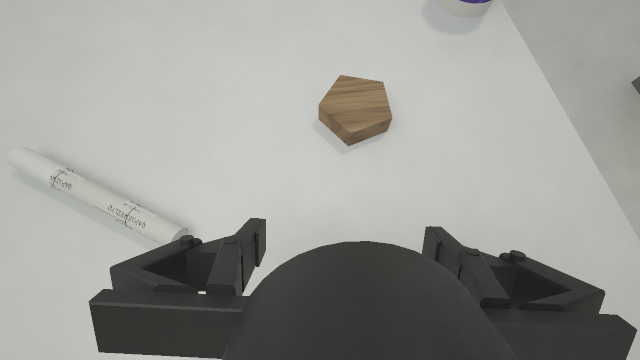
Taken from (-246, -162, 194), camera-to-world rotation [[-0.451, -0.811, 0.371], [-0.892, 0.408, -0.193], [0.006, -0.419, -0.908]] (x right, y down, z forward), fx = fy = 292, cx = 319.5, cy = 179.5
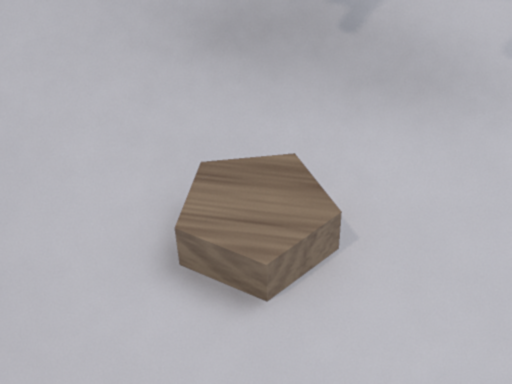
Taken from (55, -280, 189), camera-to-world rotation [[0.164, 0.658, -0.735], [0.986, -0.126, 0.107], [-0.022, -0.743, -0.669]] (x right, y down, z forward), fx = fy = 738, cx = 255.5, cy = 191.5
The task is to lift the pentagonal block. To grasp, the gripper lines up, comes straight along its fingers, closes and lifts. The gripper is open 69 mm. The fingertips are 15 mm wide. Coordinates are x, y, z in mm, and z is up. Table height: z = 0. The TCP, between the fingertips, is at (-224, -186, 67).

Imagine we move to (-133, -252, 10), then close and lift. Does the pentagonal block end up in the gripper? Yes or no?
Yes

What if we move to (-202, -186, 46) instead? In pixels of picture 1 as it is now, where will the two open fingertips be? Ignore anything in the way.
(256, 208) and (386, 214)

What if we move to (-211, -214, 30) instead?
(313, 209) and (430, 214)
